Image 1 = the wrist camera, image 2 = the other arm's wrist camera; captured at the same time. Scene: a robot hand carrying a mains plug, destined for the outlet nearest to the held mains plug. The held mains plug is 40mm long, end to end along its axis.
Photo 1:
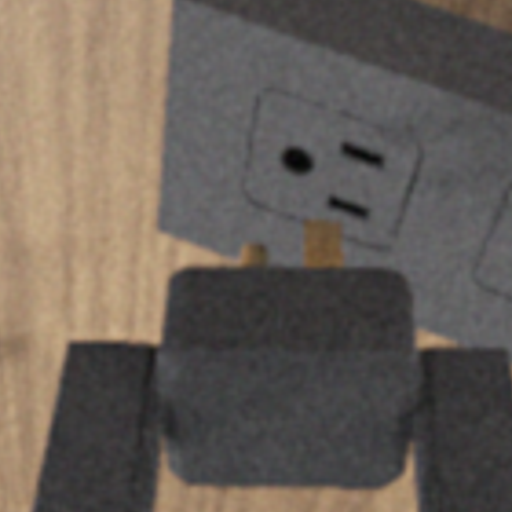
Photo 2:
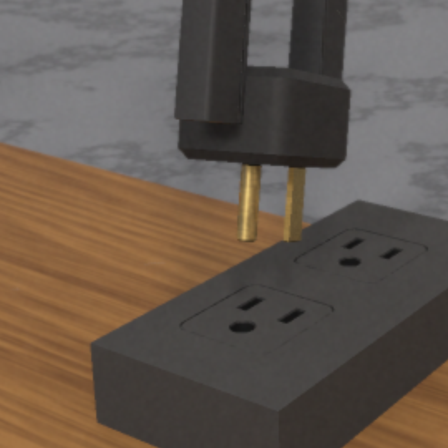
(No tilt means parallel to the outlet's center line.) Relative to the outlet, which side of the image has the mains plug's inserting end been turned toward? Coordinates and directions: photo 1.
Left
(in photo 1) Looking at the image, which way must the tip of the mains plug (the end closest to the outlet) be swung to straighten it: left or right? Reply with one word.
right
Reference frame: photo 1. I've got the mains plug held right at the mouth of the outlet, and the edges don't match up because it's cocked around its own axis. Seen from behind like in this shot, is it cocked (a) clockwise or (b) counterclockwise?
b
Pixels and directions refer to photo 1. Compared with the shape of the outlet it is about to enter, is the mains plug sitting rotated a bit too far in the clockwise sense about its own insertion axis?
No
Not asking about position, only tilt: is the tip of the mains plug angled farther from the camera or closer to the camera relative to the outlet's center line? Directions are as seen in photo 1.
Farther
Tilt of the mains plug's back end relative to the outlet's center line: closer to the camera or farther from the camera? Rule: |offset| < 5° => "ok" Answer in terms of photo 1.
Closer
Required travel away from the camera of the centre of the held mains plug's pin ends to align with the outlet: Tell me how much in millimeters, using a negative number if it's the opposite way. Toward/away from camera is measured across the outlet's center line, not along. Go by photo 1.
-0.7
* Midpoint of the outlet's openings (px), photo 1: (328,173)
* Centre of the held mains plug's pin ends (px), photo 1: (290,251)
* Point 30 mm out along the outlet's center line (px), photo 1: (270,287)
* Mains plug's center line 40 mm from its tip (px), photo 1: (287,434)
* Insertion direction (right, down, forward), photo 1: [0.33, -0.73, 0.60]
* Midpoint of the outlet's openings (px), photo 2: (258,317)
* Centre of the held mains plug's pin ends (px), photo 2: (258,240)
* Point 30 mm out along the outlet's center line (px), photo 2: (254,202)
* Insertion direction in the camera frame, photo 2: [0.00, 0.95, 0.32]
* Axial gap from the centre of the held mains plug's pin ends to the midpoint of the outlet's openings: 20.5 mm
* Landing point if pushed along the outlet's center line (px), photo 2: (261,317)
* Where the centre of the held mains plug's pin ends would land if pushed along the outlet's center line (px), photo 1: (328,176)
